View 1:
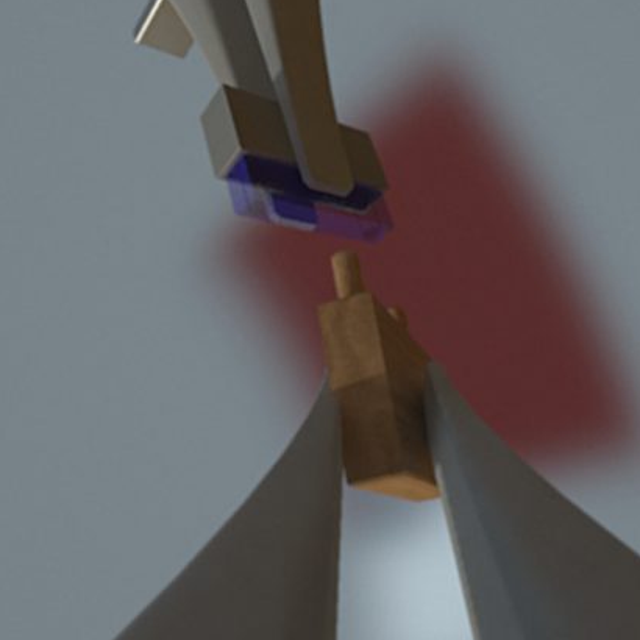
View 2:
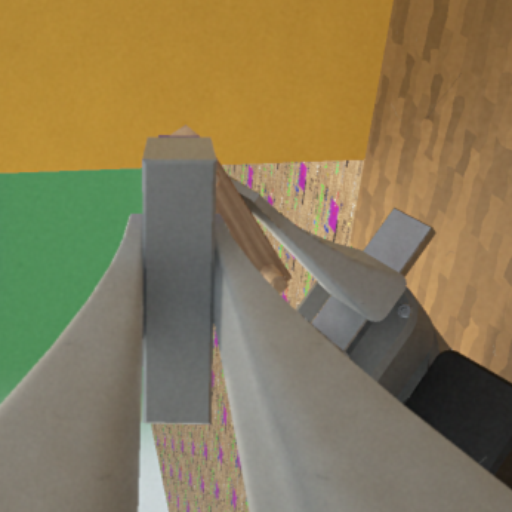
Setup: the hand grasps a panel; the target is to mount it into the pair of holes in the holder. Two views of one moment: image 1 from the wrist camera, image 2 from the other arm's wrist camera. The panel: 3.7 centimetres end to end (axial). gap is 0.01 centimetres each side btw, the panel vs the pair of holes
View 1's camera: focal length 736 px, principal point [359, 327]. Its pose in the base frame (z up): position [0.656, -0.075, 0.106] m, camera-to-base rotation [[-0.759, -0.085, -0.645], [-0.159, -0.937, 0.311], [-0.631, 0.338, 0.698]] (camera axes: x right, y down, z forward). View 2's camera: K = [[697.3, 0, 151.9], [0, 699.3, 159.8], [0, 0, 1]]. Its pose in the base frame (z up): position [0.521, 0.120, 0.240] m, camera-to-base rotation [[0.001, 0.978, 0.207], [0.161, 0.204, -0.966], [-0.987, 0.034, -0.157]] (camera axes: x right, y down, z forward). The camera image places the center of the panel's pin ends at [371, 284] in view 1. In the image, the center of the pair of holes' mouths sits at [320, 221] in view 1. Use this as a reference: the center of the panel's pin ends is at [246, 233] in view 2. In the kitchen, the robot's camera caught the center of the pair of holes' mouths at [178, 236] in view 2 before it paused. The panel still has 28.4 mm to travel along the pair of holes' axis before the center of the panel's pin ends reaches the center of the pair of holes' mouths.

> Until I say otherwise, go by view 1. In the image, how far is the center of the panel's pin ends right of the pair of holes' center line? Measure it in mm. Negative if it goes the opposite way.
5.7
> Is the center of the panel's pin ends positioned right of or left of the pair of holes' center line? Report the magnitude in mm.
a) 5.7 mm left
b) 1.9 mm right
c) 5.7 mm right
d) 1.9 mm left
c
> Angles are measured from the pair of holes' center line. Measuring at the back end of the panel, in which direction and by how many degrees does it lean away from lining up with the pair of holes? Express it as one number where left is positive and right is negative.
+7°
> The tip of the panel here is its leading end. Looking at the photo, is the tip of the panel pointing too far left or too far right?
It's pointing too far right.
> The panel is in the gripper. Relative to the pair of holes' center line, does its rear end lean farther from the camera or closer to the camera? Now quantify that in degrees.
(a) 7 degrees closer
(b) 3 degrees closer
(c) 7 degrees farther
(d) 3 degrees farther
c
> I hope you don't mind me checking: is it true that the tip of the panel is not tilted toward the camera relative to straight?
No
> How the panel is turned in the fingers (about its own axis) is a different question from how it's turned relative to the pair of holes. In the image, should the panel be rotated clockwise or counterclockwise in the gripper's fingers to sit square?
clockwise
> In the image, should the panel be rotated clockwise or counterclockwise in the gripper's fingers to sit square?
clockwise
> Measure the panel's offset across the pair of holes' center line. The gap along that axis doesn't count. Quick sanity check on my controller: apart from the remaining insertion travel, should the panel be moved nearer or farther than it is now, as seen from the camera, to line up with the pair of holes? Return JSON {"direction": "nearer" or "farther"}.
{"direction": "farther"}
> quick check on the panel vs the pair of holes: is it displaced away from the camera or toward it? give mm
toward the camera, 17.1 mm
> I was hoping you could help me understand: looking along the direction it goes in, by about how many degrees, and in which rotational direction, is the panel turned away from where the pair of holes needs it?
33° clockwise
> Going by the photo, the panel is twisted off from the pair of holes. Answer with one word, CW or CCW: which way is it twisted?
CW
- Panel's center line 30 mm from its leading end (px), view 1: [403, 449]
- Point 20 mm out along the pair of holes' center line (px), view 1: [345, 298]
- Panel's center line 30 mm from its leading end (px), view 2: [217, 200]
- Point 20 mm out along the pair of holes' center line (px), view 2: [177, 207]
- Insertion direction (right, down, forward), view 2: [-0.03, 0.21, -0.98]
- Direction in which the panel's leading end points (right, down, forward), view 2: [0.14, 0.20, -0.97]
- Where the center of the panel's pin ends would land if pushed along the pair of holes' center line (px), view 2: [261, 280]
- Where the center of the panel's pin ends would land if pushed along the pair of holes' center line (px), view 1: [330, 165]
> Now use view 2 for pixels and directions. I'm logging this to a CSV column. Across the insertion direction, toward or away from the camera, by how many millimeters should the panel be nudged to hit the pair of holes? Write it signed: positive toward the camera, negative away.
11.3
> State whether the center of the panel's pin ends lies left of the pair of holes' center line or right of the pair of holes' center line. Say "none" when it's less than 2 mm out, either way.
Right
